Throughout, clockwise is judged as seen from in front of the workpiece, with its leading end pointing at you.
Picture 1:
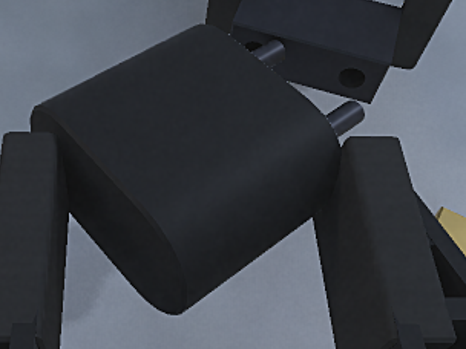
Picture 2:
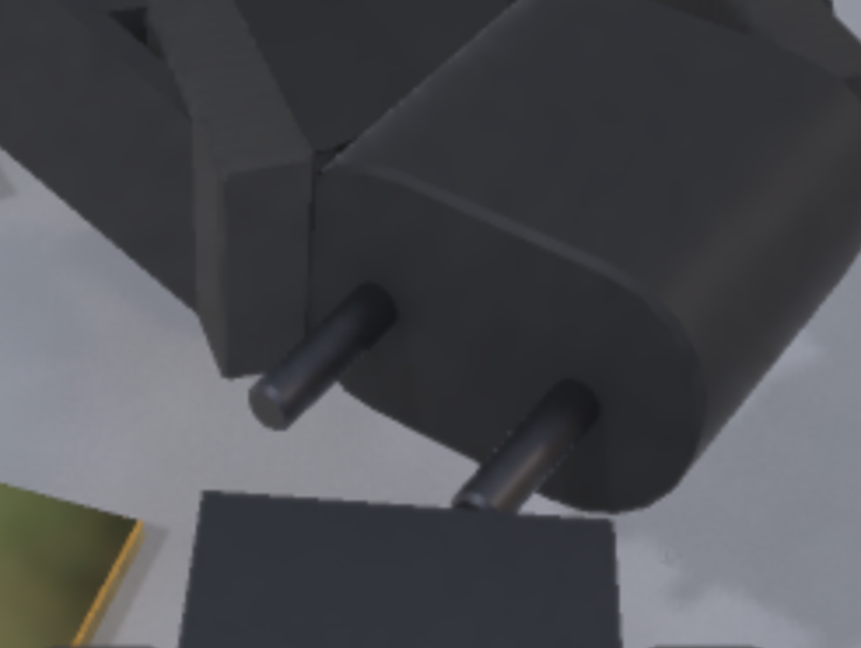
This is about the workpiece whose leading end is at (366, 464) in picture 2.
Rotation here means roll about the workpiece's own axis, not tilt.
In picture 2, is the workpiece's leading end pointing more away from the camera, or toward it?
Toward

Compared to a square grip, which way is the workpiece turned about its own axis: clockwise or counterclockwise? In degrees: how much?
2 degrees counterclockwise
